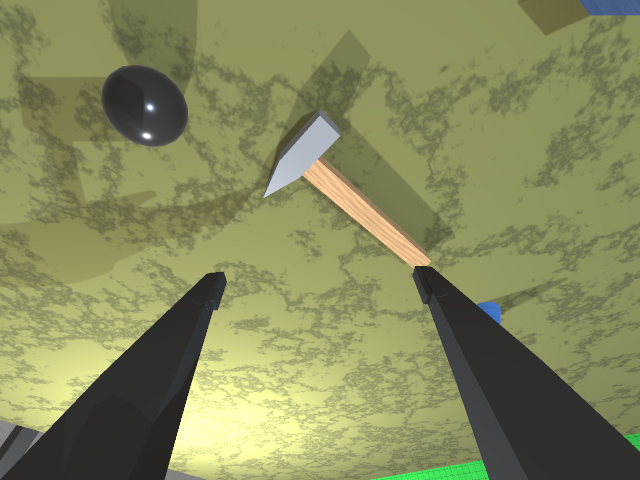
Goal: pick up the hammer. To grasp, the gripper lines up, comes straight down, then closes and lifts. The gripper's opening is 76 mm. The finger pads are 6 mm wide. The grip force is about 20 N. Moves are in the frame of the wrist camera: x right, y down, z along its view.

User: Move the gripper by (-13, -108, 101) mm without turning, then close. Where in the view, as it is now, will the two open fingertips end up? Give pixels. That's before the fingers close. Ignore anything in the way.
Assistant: (252, 116) and (351, 114)

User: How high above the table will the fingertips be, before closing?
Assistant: 10 mm

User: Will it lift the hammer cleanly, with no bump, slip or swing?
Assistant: No

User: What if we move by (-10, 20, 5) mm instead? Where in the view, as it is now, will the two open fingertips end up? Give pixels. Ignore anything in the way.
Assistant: (205, 321) and (384, 315)

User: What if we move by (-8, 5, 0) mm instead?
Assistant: (205, 288) and (392, 282)
